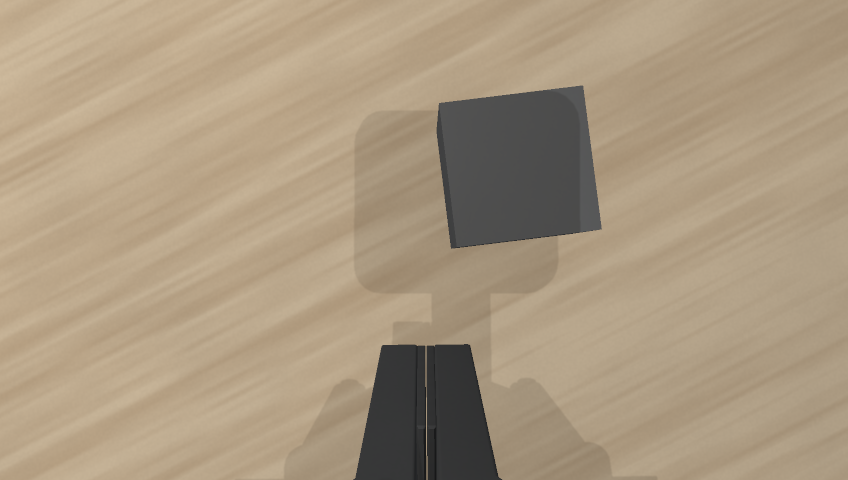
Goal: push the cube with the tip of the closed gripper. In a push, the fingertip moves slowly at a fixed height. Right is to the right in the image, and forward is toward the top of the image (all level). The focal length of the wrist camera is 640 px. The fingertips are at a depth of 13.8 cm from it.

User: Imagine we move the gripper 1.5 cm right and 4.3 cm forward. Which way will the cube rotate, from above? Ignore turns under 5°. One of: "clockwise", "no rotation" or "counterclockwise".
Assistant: clockwise
